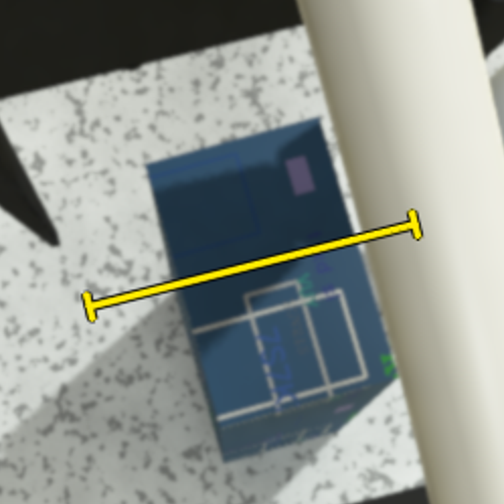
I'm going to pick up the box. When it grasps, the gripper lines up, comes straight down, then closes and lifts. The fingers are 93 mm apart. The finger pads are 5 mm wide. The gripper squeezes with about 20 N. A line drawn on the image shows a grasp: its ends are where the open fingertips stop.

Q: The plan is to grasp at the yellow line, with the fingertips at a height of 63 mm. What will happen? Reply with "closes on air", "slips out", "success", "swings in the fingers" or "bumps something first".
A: success
